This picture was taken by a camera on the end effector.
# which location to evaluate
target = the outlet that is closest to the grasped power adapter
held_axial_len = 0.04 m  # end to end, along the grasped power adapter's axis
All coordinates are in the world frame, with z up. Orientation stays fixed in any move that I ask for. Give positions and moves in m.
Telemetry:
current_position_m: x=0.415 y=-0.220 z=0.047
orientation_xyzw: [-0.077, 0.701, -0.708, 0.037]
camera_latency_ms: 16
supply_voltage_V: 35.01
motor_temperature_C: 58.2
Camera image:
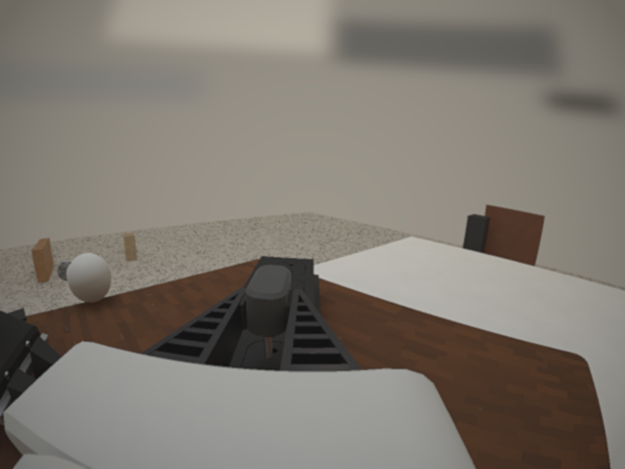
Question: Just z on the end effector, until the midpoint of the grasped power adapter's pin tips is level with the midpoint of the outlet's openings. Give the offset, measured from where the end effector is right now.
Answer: x=0.000 y=0.000 z=-0.011

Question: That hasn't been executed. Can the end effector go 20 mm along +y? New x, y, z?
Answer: x=0.415 y=-0.200 z=0.047
